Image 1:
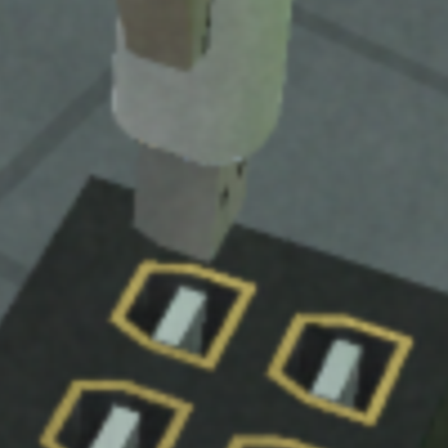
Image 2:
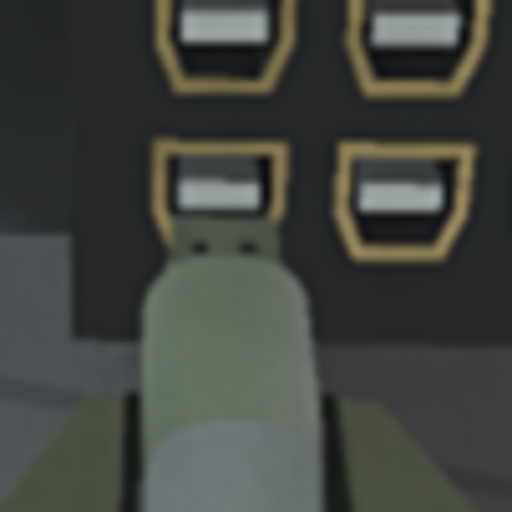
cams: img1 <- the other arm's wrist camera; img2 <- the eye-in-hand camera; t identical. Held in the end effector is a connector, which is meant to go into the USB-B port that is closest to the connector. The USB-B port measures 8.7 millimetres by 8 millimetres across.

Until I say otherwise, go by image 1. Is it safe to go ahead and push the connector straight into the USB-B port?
Yes. It's lined up and straight, so slide it straight in.
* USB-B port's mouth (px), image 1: (180, 309)
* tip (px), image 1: (186, 219)
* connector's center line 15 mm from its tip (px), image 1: (198, 84)
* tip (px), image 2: (220, 259)
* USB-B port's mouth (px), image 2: (218, 199)
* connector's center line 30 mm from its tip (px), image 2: (231, 470)
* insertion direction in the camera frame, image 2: [0.03, -0.53, 0.85]
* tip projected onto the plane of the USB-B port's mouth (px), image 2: (217, 201)
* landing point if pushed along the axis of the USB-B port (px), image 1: (178, 308)
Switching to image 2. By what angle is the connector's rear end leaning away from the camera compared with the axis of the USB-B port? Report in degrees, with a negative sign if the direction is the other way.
0
